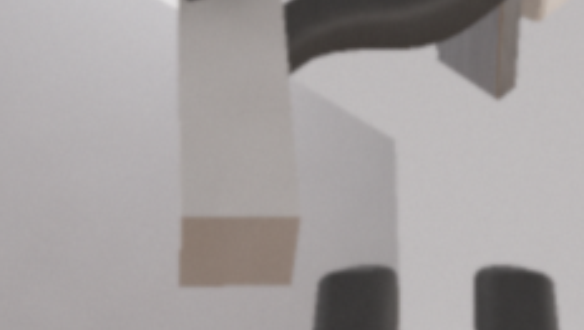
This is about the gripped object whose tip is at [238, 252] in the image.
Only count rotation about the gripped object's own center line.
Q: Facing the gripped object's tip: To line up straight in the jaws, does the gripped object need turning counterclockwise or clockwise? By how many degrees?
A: 10.6° counterclockwise
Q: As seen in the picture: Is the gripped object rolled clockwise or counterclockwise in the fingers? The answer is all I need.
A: clockwise
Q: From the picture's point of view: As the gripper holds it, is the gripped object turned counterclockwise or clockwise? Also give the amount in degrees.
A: 10.6° clockwise
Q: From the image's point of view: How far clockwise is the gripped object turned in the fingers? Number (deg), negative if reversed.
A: 10.6
